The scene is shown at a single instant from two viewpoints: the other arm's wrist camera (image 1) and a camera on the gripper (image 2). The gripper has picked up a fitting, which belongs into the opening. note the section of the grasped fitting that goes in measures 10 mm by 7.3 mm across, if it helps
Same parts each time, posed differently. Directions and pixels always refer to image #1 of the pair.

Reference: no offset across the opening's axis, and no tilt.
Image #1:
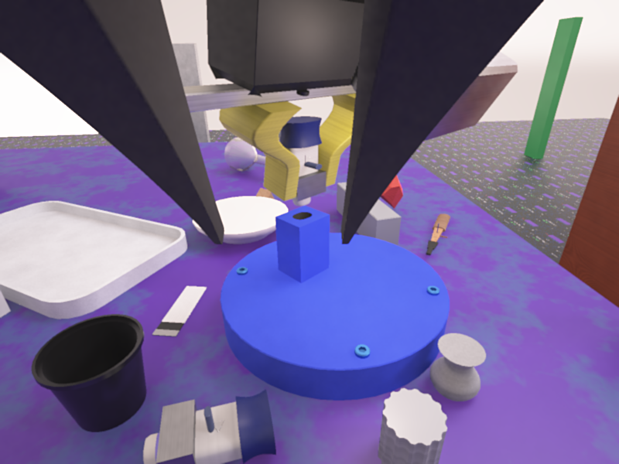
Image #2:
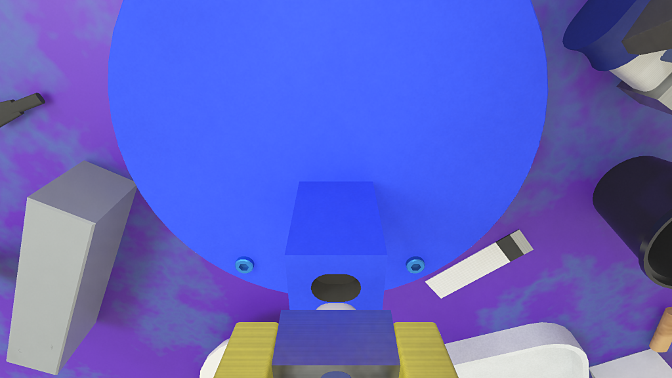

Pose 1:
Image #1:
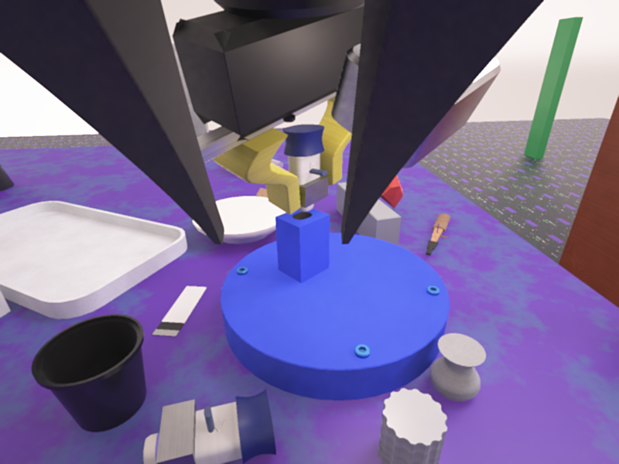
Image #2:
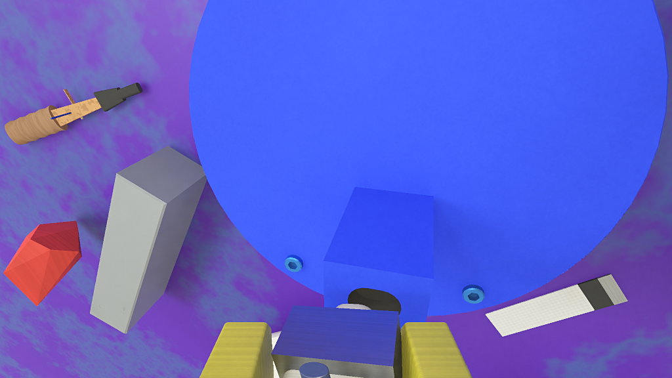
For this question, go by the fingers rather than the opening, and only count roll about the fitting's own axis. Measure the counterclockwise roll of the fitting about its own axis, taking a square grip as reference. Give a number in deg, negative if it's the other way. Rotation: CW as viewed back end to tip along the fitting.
+9
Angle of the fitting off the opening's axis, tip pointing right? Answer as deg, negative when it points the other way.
0
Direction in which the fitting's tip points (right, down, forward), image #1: [0.02, 0.89, 0.46]

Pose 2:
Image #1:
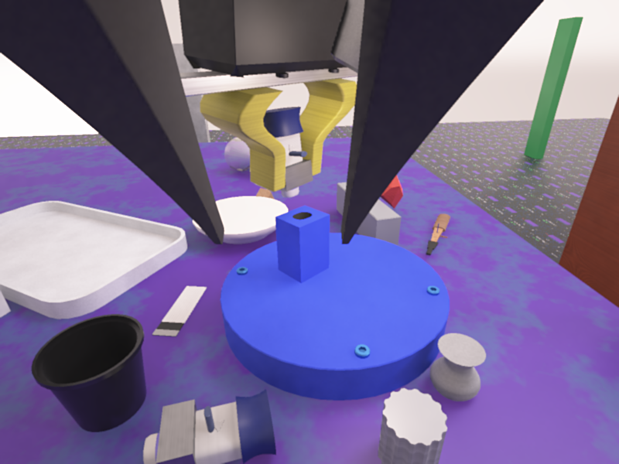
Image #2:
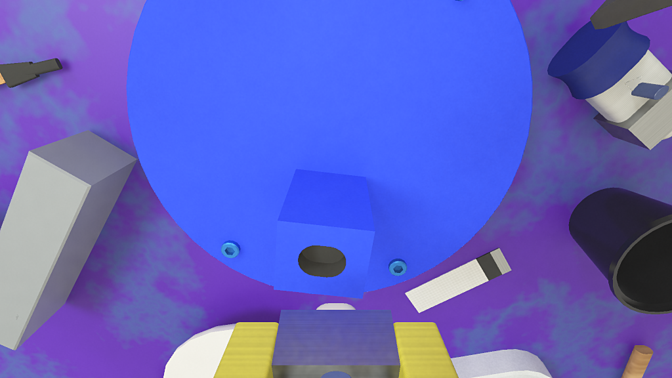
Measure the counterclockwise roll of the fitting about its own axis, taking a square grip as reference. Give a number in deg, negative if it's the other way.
0
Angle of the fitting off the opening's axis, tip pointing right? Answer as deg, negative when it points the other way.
+5
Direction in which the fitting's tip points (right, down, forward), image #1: [0.11, 0.91, 0.40]

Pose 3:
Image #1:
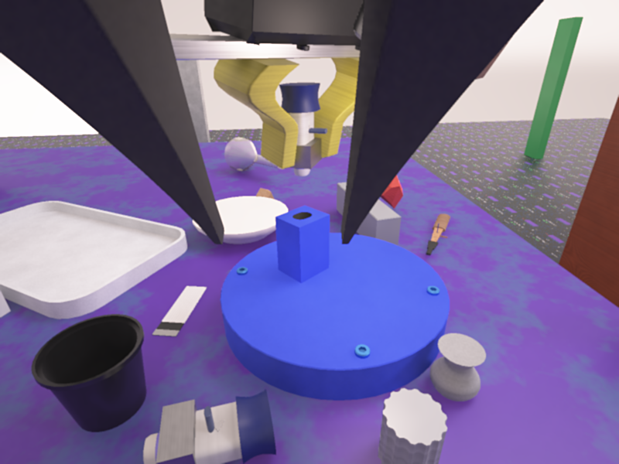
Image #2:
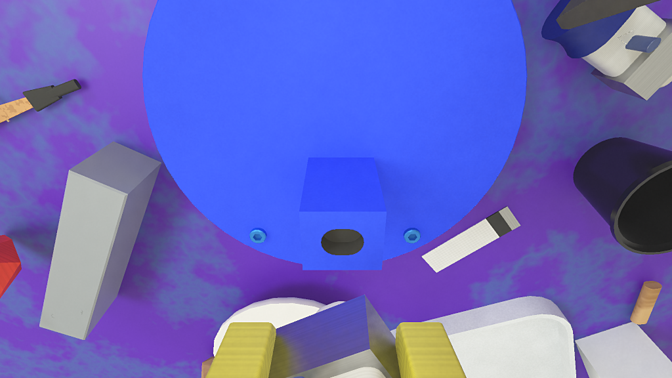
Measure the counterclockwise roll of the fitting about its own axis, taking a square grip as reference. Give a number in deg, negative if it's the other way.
+29
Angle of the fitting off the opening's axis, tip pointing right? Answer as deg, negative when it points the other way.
0
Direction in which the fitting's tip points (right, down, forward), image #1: [0.02, 0.90, 0.45]

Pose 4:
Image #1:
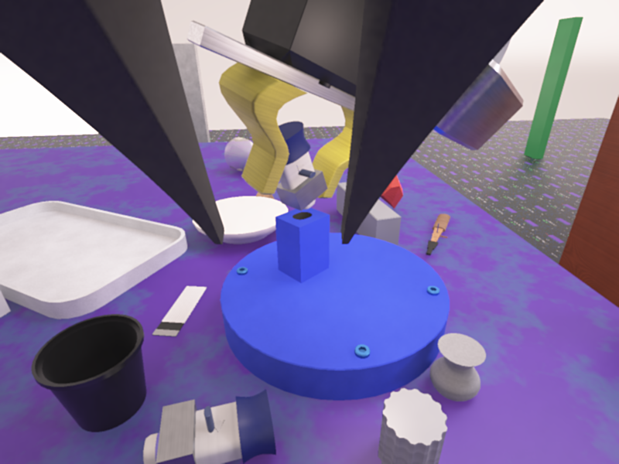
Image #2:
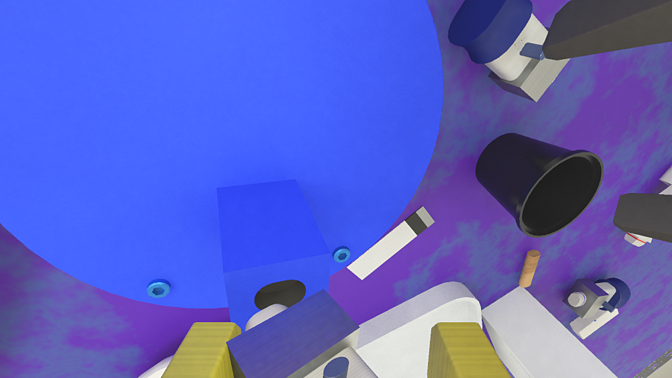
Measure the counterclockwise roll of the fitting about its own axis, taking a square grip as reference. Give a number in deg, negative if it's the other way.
-6
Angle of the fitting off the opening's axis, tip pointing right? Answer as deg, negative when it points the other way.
+16
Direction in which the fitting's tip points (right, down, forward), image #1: [0.28, 0.74, 0.62]
